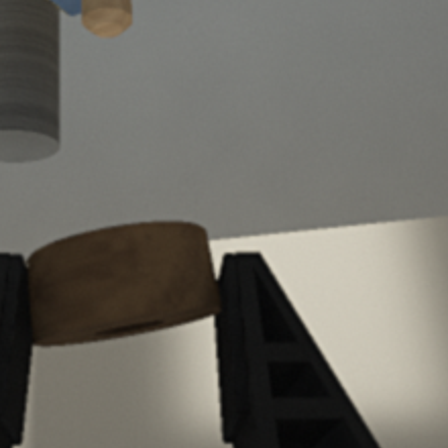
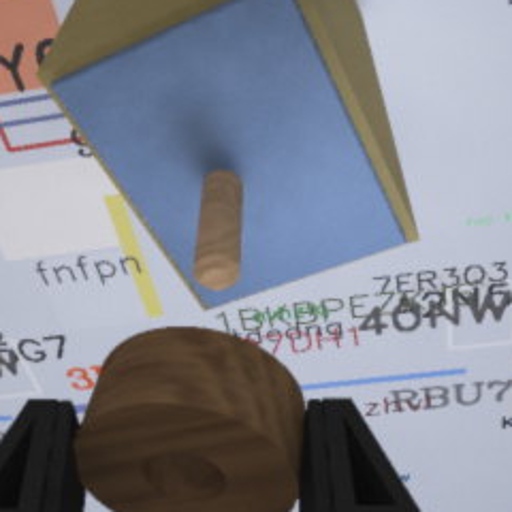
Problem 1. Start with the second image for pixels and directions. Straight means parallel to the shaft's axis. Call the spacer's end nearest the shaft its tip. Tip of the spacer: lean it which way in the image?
Left
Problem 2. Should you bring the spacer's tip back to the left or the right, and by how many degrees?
The left, 6.2°
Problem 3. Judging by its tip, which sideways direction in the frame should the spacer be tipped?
Left
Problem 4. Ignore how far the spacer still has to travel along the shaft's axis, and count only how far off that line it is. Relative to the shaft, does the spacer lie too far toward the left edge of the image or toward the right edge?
It lies too far toward the left edge.
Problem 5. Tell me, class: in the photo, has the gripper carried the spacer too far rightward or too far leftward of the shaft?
It has carried it too far leftward.
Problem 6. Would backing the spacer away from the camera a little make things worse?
No
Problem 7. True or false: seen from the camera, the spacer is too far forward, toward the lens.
True
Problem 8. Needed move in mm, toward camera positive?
-8.3 mm
